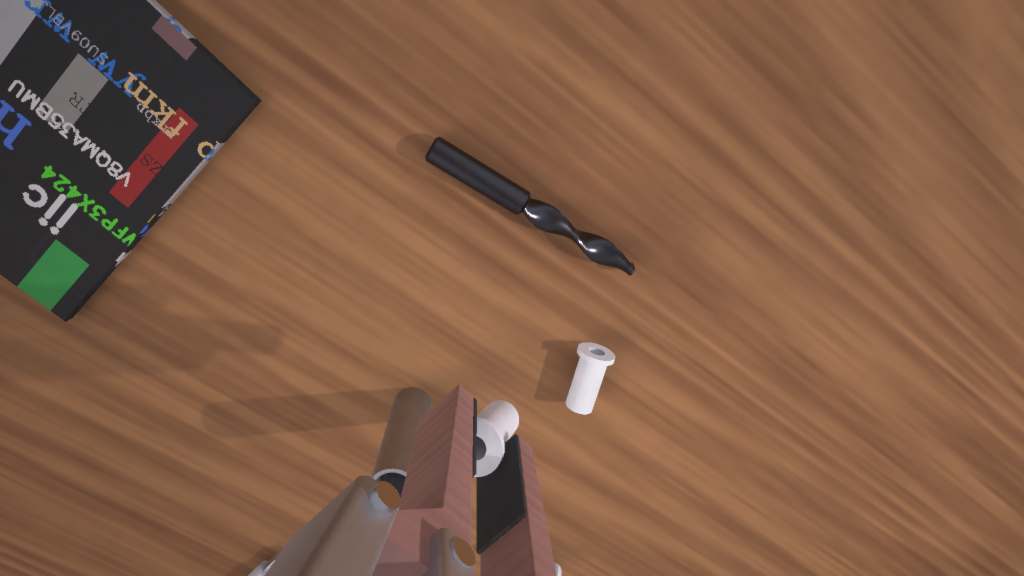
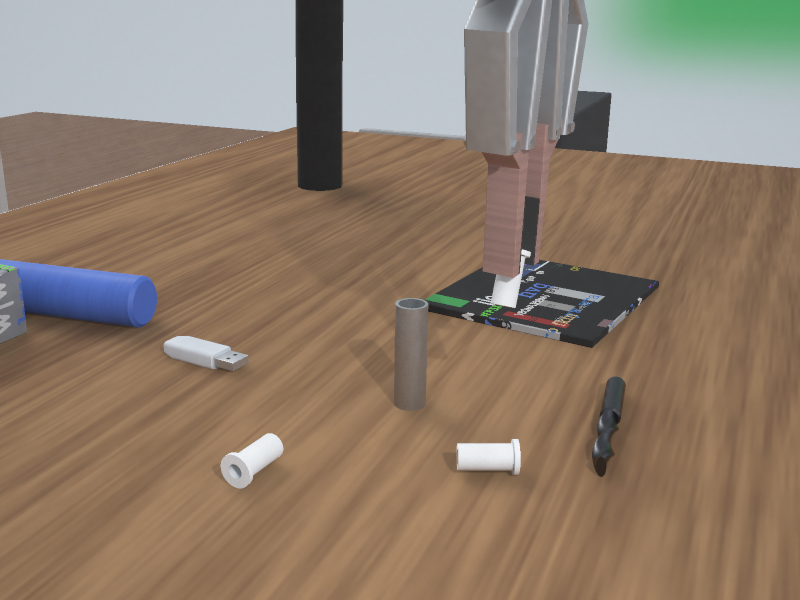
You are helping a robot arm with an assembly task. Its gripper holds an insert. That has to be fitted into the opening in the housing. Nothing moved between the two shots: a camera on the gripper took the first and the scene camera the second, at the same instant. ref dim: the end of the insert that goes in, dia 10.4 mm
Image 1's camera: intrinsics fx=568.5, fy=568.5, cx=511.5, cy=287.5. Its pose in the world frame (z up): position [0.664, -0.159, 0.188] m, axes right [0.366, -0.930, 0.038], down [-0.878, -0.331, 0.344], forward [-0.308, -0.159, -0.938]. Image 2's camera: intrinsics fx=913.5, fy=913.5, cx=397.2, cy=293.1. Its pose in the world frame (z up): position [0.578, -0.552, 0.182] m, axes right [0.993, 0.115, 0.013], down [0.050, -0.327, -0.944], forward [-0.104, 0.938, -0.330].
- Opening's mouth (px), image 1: x=393, y=488
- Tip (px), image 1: x=500, y=418
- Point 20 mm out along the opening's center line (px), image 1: x=381, y=537
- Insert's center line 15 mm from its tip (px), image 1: x=485, y=436
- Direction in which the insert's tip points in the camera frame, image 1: [0.25, -0.07, 0.97]
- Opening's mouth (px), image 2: x=411, y=303
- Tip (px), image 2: x=503, y=305
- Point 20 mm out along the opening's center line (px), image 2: x=412, y=260
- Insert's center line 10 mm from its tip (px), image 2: x=507, y=282
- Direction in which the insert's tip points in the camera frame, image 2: [-0.19, 0.98, -0.02]
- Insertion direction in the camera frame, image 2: [-0.01, 0.94, 0.33]
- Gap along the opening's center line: 8.4 mm
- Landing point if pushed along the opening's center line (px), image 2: x=502, y=324
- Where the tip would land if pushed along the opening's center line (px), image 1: x=500, y=402
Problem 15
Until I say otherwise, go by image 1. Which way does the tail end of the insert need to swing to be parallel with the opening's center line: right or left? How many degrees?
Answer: 19° right
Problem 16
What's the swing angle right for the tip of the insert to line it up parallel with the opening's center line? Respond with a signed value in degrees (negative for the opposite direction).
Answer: -19
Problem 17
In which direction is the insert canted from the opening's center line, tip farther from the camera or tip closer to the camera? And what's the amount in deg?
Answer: 14° farther
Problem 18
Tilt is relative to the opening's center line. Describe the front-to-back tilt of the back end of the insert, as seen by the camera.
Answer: Leaning toward the camera
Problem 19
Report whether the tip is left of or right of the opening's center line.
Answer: Right
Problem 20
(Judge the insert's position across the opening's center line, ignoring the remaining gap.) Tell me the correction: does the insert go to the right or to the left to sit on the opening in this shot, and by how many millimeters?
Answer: To the left, 28.8 millimeters
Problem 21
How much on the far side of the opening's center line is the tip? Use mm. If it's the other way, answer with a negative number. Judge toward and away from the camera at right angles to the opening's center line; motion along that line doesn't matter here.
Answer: -34.1
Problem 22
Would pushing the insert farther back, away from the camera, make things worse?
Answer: No
